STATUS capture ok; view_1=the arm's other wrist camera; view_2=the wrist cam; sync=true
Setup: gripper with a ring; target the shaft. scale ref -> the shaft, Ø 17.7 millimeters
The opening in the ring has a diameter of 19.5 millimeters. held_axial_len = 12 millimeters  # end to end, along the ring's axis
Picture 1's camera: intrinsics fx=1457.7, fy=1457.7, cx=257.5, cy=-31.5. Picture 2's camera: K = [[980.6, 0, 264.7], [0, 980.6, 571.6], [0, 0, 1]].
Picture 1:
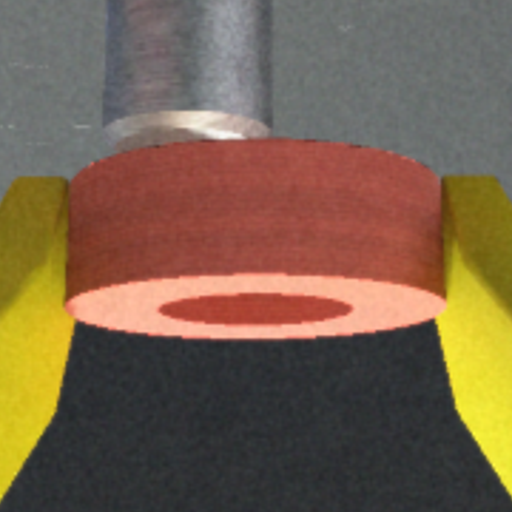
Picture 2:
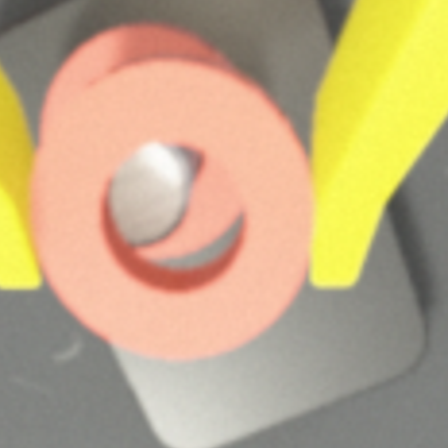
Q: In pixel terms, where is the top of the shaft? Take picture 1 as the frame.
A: (187, 148)
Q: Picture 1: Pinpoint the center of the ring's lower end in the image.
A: (255, 187)
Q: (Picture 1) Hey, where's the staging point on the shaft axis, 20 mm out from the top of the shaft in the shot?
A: (184, 346)
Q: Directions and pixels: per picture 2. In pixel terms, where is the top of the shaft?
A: (132, 190)
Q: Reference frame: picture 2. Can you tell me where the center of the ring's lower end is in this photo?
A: (178, 200)
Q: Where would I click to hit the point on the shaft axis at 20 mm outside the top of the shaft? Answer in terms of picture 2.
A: (117, 223)
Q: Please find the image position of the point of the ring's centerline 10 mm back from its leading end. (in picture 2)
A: (174, 216)
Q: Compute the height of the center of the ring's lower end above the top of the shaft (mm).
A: 4.0
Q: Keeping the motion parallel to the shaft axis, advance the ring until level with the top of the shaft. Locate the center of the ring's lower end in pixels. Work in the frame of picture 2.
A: (179, 194)
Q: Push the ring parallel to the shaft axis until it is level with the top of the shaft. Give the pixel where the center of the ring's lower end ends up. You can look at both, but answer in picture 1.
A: (254, 149)
